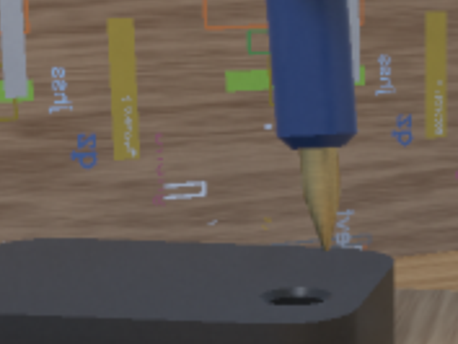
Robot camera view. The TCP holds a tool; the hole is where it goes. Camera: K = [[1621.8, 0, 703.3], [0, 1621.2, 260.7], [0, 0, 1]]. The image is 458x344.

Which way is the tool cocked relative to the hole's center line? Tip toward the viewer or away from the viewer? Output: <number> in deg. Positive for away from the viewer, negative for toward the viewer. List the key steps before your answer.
If it were straight, the tool would be seen about 77° from end-on
It's seen about 86° from end-on
Its top leans 86 - 77 = 9° away from the viewer, so its tip points toward the viewer
Answer: -9

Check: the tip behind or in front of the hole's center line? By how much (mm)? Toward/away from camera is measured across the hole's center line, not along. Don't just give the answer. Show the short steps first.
Tip at (326, 250), hole at (295, 296)
Gap along the axis ≈ 6.3 mm
Pushed straight in, it lands at (327, 290)
Its miss has a component of 4.9 px away from the viewer
Scale that way ≈ 1.67 px/mm
Offset = 4.9 / 1.67 = 2.9 mm
Answer: Behind, 2.9 mm

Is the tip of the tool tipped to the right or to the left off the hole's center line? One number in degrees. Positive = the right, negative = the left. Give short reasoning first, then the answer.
Tip at (326, 250)
30 mm back along its center line: (311, 52)
If it were straight, that would be at (322, 53)
The difference has a component of 11.4 px to the left
At about 6.88 px/mm, that's 11.4 / 6.88 = 1.7 mm
Its top leans asin(1.7 / 30) = 3° that way, so its tip points to the right
Answer: +3

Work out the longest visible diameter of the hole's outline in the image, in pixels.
57 px

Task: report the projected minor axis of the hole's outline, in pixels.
14 px

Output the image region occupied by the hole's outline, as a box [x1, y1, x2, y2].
[267, 289, 324, 303]

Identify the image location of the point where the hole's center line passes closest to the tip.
(294, 255)
